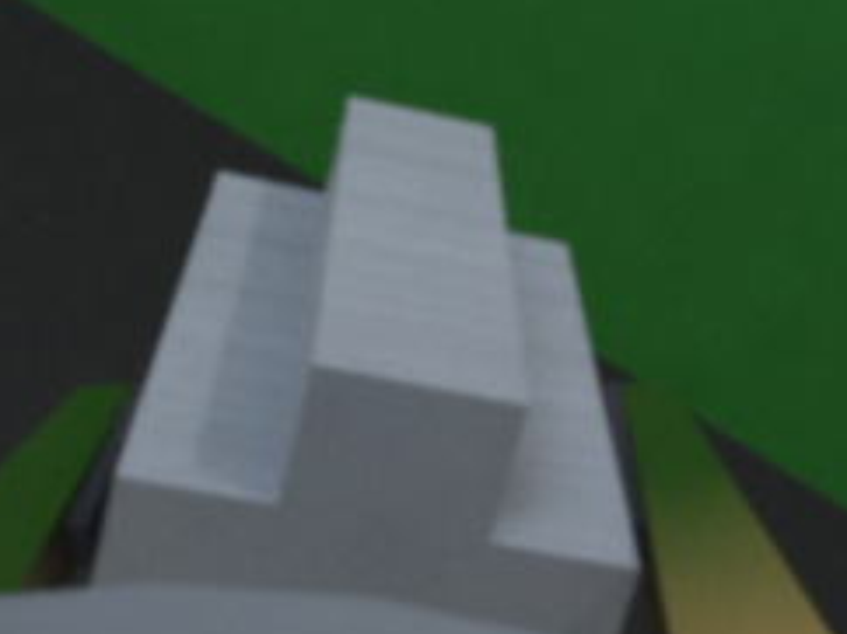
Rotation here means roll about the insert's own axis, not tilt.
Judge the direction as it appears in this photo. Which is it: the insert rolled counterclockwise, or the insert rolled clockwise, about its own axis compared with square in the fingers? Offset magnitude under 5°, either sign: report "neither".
Clockwise

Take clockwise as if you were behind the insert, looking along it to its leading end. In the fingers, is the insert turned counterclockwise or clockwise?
Clockwise

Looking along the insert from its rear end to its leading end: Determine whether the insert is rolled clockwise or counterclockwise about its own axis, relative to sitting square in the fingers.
Clockwise

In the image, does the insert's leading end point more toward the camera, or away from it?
Away

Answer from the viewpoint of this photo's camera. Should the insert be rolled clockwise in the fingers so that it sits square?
No
